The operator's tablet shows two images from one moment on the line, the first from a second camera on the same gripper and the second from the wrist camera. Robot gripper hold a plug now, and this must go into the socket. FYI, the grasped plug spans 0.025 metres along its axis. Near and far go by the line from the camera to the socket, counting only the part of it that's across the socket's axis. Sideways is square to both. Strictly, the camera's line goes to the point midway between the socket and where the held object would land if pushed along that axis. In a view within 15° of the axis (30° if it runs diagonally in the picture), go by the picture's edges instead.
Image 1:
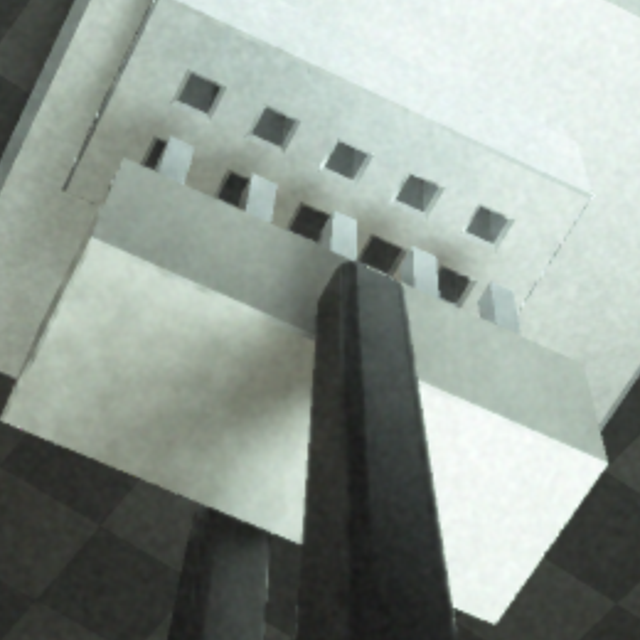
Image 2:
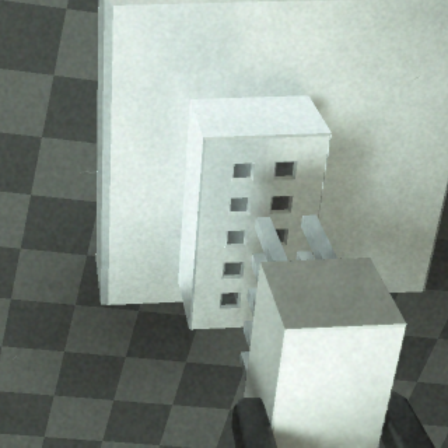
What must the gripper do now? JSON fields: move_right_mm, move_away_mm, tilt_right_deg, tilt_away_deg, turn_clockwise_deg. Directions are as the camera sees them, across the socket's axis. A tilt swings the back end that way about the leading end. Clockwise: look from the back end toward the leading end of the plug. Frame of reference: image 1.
{"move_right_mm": 0.4, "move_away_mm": 0.1, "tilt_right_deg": 0, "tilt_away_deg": 0, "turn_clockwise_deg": 0}

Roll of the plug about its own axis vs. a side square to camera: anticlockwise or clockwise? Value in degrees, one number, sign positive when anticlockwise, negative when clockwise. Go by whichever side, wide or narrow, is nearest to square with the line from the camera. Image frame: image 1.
-22
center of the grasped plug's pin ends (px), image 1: (319, 260)
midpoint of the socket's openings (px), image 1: (327, 194)
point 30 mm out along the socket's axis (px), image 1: (316, 382)
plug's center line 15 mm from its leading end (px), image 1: (311, 360)
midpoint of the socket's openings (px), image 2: (256, 238)
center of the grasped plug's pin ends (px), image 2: (276, 291)
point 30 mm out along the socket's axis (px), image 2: (310, 380)
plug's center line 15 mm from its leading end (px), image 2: (304, 367)
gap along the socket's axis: 12.5 mm
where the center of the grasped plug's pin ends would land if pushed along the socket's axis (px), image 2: (256, 239)
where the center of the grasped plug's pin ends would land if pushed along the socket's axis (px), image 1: (324, 193)
